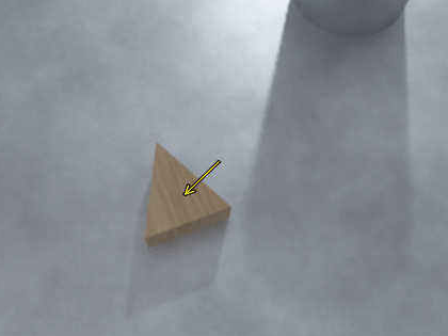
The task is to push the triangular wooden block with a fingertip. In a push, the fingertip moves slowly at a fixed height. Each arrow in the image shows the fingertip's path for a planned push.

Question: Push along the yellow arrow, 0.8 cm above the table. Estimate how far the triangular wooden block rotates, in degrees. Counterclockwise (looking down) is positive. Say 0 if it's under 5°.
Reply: 0
